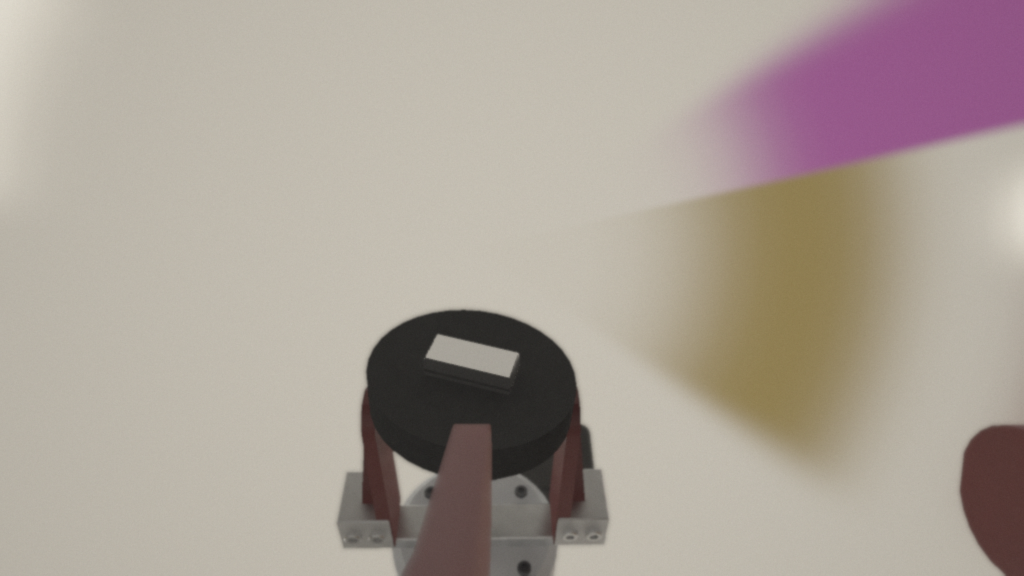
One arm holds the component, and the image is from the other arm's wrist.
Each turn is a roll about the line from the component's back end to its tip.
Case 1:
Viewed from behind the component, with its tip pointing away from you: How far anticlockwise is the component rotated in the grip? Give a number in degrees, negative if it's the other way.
16.2
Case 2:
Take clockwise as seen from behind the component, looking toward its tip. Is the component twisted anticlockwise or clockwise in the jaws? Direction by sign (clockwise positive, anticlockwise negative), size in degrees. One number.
-16.2
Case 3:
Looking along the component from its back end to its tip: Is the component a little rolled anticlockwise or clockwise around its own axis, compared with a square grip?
Anticlockwise
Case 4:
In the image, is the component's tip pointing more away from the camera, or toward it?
Toward
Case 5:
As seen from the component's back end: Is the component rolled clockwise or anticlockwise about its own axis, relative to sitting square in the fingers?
Anticlockwise
